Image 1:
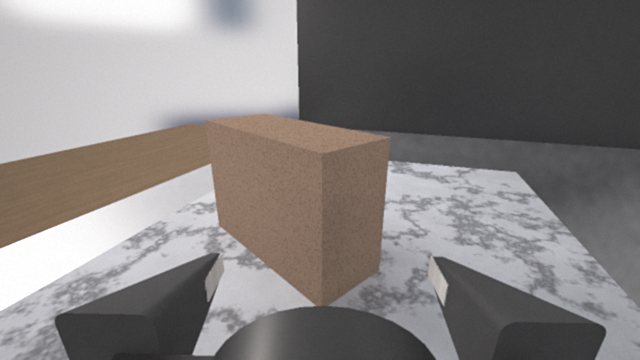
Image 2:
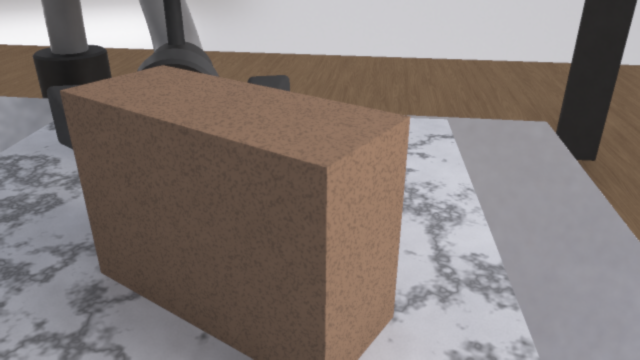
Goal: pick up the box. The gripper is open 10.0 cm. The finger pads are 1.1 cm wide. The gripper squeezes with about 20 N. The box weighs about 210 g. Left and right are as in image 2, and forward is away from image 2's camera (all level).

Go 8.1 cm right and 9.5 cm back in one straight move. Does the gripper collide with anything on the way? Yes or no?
Yes
